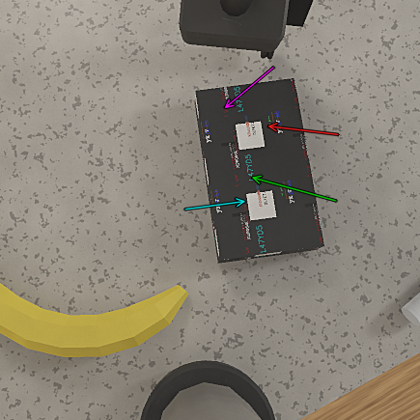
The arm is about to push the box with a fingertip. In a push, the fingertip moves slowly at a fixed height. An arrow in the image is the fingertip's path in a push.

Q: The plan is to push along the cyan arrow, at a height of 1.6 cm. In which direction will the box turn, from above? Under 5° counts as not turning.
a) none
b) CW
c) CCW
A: c
